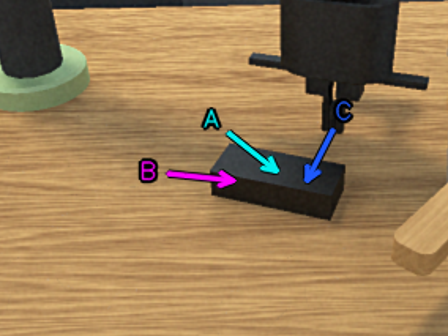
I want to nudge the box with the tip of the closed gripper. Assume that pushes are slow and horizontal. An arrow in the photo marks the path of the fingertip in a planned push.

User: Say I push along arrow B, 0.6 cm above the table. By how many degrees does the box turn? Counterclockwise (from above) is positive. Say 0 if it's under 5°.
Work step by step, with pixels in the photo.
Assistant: The push goes from [169, 173] to [232, 180].
In the photo, it goes mostly right.
The center of mass is at [277, 180]. Projected to the push's height, it's at [277, 185].
The push's line passes through the center of mass.
Pushing right, through the center of mass, slides it with almost no turn.
Answer: 0
